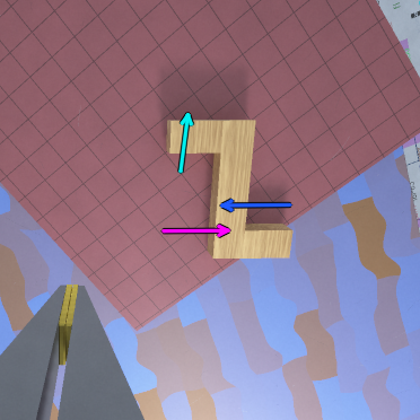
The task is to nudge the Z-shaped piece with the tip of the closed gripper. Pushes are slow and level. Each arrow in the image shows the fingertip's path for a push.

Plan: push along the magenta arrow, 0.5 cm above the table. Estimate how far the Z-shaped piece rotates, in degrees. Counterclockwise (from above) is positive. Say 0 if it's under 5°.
17
